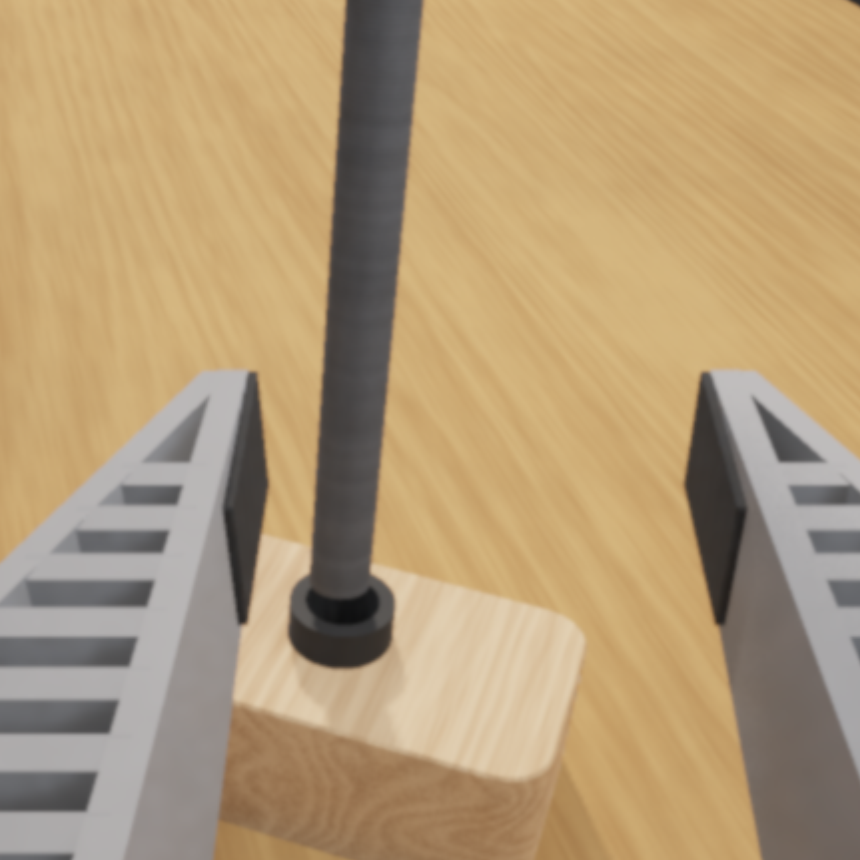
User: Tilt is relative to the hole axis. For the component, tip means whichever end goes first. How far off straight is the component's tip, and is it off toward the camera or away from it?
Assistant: 3°, toward the camera
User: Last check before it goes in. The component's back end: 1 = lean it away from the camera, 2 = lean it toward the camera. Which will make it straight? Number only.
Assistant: 2
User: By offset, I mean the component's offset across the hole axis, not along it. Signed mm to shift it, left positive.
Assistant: -1 mm
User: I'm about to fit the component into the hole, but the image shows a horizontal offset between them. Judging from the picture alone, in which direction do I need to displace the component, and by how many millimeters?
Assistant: Right, 1 mm.
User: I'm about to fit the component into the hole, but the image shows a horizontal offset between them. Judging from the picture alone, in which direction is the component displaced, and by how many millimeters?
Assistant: Left, 1 mm.
